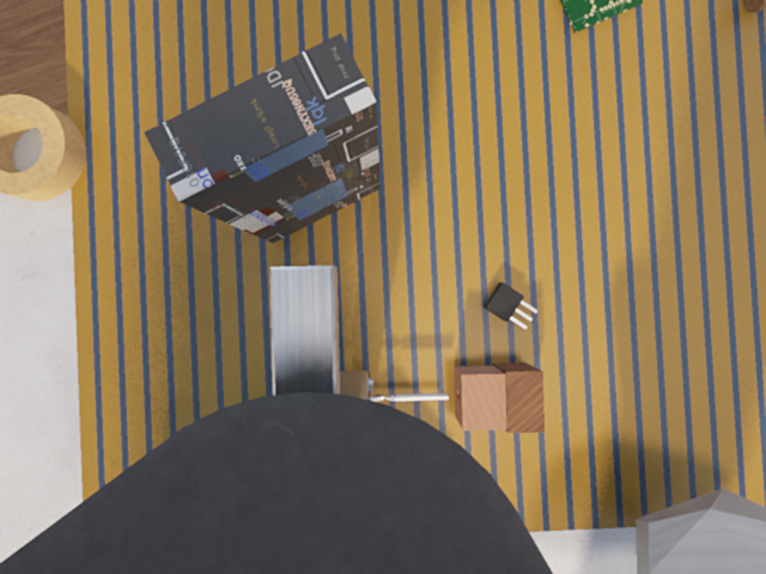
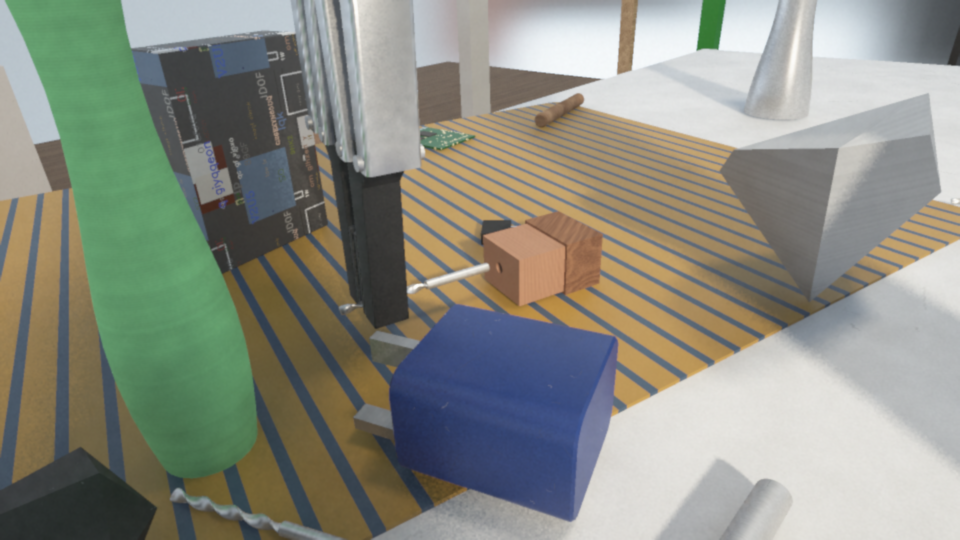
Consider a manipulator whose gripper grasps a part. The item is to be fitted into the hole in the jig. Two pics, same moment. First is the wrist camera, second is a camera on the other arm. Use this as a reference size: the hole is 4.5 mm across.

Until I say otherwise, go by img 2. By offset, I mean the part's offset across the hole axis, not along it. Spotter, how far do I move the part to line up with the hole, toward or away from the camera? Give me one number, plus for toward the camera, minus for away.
-1.0 mm
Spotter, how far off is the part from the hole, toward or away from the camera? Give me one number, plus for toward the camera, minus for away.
+1.0 mm
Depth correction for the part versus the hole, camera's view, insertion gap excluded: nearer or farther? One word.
farther
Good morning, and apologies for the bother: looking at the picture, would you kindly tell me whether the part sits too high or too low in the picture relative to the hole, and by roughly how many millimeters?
Too high, by 1.7 mm
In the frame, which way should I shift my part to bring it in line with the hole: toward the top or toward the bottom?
bottom
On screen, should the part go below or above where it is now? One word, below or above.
below
